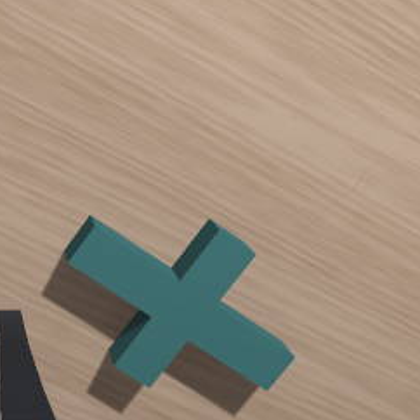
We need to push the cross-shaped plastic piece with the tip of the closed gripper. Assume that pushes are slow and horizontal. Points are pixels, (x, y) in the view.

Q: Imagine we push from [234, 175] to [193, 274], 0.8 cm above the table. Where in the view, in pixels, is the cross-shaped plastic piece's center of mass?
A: [179, 303]

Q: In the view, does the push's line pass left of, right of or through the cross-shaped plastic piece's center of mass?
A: Through it

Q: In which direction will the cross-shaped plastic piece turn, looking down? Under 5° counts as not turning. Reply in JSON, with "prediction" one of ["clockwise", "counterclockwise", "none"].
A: {"prediction": "none"}
